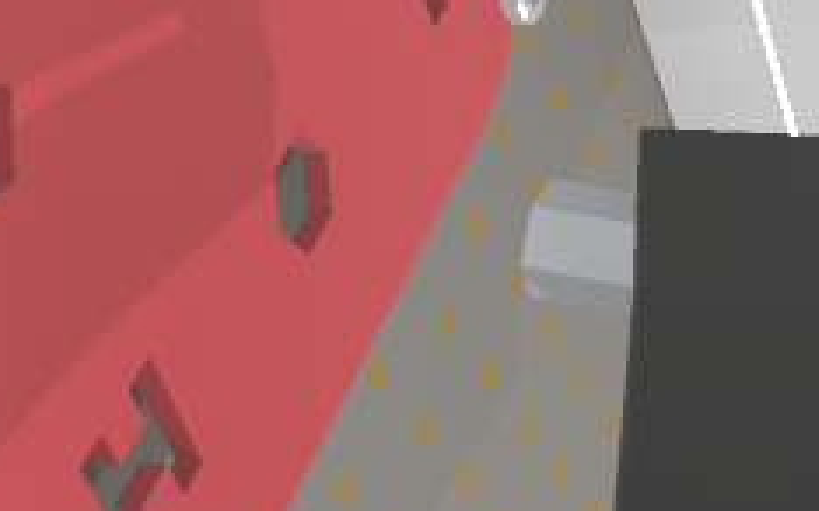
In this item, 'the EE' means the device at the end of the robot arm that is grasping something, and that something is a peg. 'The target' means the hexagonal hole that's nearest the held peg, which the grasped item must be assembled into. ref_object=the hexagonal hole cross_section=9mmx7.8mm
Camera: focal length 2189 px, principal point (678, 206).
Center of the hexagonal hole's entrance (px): (303, 192)
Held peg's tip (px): (540, 237)
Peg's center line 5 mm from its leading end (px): (610, 250)
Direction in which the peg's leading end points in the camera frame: [-0.96, -0.17, 0.21]
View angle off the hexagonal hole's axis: 61 degrees
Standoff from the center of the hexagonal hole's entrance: 19.4 mm
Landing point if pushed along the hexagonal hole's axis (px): (289, 233)

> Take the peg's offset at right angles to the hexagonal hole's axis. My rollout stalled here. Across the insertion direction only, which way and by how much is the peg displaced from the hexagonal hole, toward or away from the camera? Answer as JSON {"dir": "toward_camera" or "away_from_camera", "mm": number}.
{"dir": "toward_camera", "mm": 1.9}

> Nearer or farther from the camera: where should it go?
farther

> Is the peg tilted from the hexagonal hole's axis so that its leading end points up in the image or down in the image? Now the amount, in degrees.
Up, 10 degrees

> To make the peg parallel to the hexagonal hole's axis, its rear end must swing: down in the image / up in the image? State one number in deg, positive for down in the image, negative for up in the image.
-10

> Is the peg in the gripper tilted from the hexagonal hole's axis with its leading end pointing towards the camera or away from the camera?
Towards

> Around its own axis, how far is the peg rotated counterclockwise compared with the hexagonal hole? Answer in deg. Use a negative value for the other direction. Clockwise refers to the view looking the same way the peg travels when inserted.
-14
